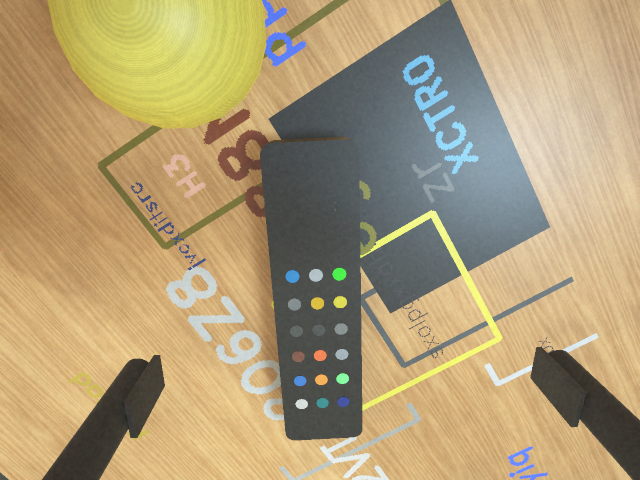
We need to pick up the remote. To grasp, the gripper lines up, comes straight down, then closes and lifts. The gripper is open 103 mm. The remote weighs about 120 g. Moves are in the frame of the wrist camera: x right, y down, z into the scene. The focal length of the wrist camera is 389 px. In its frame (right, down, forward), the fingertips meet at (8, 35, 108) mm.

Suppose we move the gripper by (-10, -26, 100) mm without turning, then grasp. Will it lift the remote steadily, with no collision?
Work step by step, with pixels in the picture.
Open fingertips: (219, 258) and (411, 255)
Their height above the table: 6 mm
Way in: clear.
The fingers overlap it by 12 mm from their tips.
Width at the pads: 45 mm
Once gripped, the pads press on it head-on.
Weight: about 120 g
Center of mass: (317, 301), 25 mm horizontally from the middle of where it's gripped
The pads can hold that.
Answer: Yes.

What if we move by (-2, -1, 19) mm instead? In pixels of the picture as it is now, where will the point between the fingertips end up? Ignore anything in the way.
(338, 342)

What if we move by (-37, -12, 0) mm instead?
(215, 322)

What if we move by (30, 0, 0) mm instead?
(456, 365)

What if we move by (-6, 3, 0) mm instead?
(329, 378)

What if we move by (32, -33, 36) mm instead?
(429, 244)

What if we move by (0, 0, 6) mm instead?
(347, 359)

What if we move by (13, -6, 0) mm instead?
(395, 345)
